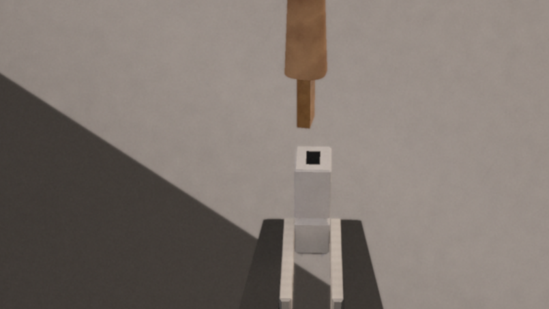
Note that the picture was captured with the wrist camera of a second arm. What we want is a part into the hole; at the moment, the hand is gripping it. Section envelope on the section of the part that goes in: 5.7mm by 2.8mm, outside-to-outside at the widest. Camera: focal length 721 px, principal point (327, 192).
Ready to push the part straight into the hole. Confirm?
Not yet. Roll the part 9° counterclockwise, as seen from its back end. Move the part 1.6 mm right and 3.3 mm away from the camera. Then slide it straight in.
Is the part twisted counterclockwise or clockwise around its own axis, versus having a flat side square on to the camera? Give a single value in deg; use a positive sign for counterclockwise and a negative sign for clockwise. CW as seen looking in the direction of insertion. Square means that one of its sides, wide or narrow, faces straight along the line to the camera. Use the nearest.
-10
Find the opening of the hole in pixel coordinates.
(313, 157)
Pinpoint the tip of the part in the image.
(305, 122)
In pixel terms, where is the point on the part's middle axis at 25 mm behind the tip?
(306, 4)
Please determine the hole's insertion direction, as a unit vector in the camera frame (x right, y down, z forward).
[-0.02, 0.84, 0.54]
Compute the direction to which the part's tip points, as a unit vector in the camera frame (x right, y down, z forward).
[-0.02, 0.84, 0.54]
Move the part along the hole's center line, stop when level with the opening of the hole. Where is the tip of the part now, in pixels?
(305, 165)
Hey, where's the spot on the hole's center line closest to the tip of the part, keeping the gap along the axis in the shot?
(313, 115)
